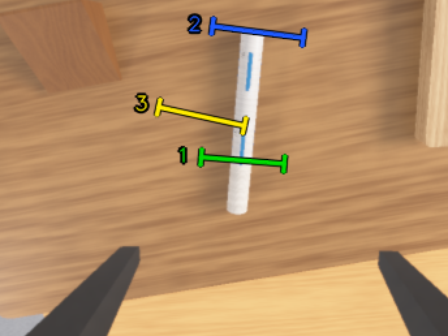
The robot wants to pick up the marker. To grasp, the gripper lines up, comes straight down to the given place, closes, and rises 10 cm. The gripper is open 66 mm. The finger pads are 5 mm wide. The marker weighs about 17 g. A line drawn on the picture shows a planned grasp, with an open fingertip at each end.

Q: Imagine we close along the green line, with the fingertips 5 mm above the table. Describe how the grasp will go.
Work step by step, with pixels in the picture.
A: Open fingertips: [201, 157] and [284, 163]
Way in: clear.
The fingers overlap it by 11 mm from their tips.
Width at the pads: 15 mm
Once gripped, the pads press on it head-on.
Weight: about 17 g
Center of mass: [244, 126], 29 mm horizontally from the middle of where it's gripped
The pads can hold that.
Answer: It's held firmly, and lifts cleanly.
